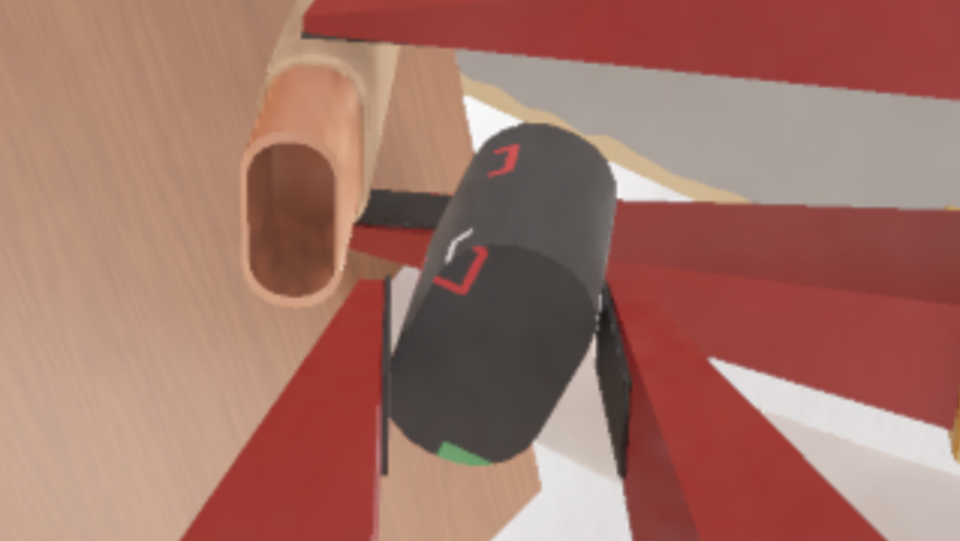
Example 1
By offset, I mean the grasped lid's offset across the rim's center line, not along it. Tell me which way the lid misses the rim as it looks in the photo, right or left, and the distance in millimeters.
Right, 22.4 millimeters
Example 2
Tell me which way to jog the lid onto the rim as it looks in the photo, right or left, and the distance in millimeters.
Left, 22.4 millimeters
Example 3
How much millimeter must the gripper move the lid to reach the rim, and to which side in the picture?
22.4 mm to the left
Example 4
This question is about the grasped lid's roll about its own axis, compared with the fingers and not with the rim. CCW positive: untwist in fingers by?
+22°
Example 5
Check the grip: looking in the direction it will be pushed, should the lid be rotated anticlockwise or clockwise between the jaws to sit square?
It should be rotated anticlockwise between the jaws.
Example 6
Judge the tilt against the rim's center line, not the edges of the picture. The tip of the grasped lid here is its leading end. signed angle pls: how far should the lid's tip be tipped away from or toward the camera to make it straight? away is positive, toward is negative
+6°
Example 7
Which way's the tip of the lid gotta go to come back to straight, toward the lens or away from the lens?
Away
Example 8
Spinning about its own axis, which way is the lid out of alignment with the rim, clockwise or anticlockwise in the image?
It's out clockwise.
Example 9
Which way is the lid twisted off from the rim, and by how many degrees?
Clockwise, 23°
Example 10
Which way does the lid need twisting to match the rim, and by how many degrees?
Counterclockwise, 23°
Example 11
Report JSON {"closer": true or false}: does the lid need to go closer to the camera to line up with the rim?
{"closer": false}
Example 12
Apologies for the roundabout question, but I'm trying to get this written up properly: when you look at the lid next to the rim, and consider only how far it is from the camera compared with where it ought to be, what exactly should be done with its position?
Move it farther from the camera
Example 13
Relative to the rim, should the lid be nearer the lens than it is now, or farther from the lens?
Farther
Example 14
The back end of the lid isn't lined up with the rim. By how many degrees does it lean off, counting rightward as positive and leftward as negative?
-6°
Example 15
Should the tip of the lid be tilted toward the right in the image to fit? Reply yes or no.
no
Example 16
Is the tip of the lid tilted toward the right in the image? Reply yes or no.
yes
